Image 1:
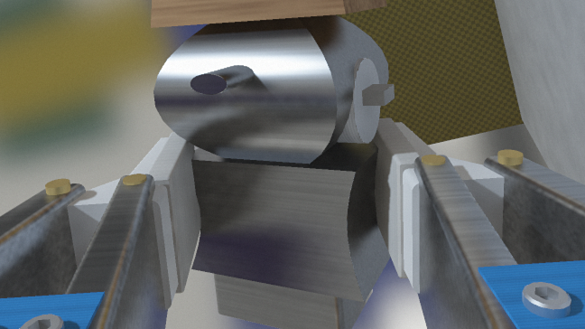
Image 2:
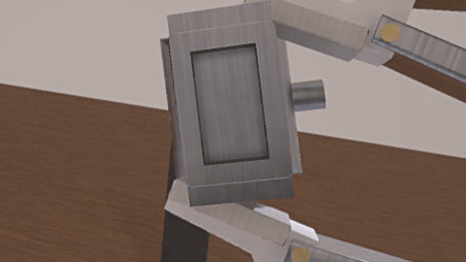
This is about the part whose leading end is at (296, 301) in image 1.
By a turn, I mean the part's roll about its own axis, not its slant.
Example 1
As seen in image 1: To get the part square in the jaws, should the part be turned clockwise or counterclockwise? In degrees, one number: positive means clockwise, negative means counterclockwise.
-28

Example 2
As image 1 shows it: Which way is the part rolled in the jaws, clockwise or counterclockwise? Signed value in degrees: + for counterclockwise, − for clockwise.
-28

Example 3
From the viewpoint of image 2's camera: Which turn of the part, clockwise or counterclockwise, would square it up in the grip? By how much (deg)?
Clockwise, 28°
